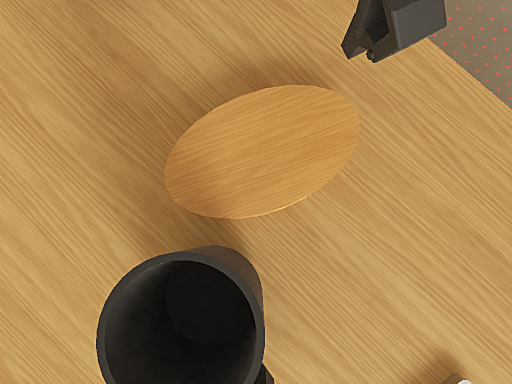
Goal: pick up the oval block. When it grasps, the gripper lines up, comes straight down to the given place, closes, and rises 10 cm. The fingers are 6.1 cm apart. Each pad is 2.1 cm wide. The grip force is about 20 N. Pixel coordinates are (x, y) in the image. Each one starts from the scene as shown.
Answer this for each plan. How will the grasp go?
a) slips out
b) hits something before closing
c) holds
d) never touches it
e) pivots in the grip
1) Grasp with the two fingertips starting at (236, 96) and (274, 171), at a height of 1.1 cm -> b
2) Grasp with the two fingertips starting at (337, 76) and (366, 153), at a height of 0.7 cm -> a
